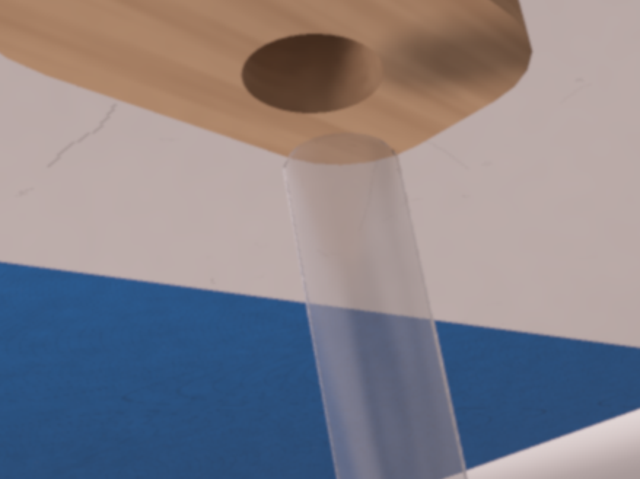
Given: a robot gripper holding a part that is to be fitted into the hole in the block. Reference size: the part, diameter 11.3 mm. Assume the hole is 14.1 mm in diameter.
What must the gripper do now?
It's lined up and straight, so push it straight in.
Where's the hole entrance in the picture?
[315, 76]
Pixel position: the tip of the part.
[341, 159]
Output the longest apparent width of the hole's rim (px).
142 px
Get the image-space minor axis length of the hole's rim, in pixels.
79 px
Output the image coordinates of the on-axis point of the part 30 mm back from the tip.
[396, 443]
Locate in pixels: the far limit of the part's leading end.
[345, 182]
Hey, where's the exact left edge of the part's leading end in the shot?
[288, 165]
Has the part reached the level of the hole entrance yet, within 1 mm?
No
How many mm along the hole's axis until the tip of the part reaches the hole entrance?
10.2 mm
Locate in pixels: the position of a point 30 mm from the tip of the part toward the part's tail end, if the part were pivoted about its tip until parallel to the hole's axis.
[396, 443]
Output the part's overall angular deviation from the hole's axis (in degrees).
0.1 degrees
